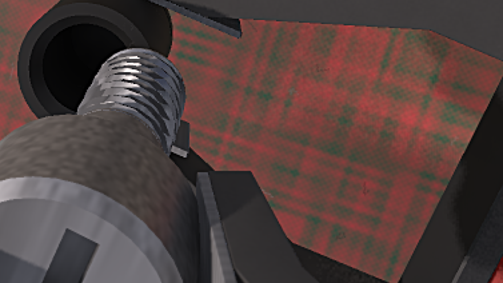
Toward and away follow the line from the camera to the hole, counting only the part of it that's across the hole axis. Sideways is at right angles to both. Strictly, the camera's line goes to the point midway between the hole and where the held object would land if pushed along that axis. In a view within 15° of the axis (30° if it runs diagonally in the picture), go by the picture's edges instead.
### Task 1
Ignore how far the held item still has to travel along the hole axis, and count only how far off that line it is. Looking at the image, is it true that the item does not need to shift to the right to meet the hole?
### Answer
Yes

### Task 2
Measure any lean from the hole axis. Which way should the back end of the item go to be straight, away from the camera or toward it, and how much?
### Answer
Toward the camera, 10 degrees.
